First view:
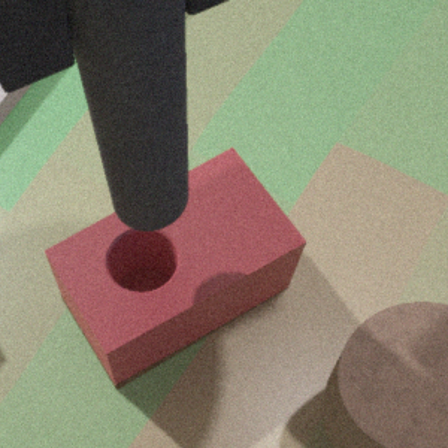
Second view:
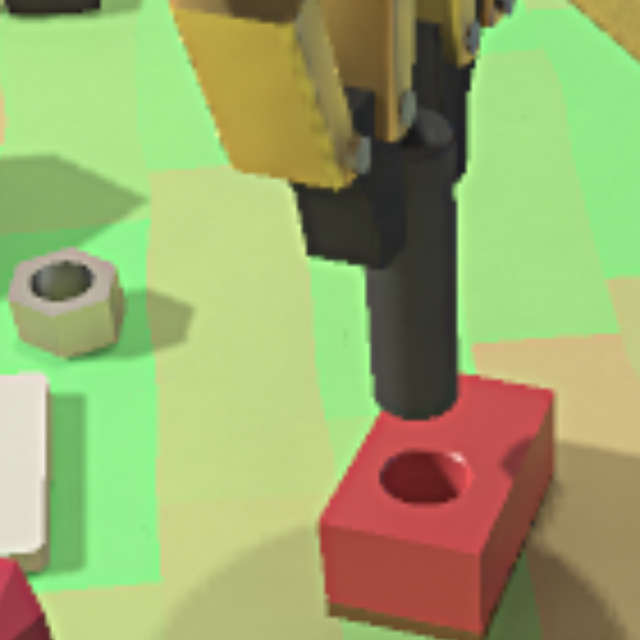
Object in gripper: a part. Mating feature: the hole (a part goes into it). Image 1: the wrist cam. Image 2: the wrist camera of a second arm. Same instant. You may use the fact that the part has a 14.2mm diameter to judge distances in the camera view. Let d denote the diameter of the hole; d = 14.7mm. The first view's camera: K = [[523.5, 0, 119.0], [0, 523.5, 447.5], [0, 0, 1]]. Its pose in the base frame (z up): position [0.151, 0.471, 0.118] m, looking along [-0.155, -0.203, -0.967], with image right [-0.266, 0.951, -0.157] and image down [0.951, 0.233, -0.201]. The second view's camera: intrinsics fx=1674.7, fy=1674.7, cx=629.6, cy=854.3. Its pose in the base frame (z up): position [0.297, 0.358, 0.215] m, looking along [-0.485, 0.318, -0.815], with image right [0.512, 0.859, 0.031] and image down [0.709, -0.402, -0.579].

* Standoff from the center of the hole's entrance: 13.9 mm
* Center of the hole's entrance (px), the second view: (425, 475)
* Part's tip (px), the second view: (416, 391)
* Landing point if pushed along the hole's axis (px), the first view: (152, 242)

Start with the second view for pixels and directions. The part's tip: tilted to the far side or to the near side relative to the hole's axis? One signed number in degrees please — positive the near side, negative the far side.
-5

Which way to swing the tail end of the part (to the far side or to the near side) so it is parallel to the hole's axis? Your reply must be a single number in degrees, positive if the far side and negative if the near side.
5
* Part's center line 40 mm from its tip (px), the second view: (406, 174)
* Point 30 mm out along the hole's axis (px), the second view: (416, 321)
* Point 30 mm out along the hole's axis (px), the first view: (132, 144)
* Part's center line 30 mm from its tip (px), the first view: (130, 48)
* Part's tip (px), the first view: (150, 196)
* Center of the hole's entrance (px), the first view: (142, 259)

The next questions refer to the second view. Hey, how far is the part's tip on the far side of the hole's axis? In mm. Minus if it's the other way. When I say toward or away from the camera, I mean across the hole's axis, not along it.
4.3

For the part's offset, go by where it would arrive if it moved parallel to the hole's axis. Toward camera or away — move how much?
4.3 mm toward the camera.
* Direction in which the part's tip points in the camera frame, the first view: [0.14, 0.16, 0.98]
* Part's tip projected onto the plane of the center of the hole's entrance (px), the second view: (420, 460)
